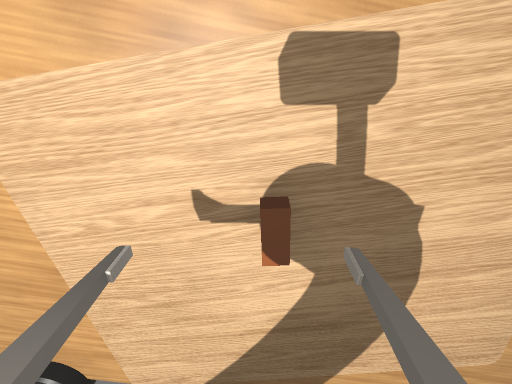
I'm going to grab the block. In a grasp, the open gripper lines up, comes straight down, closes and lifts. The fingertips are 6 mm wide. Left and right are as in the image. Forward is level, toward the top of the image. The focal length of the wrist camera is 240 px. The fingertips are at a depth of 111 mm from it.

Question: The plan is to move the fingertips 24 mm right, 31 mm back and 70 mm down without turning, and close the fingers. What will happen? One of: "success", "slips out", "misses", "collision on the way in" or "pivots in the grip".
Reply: success

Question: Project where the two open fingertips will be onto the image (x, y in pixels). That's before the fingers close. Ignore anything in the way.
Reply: [214, 224] and [340, 225]

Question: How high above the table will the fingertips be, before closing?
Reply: 12 mm
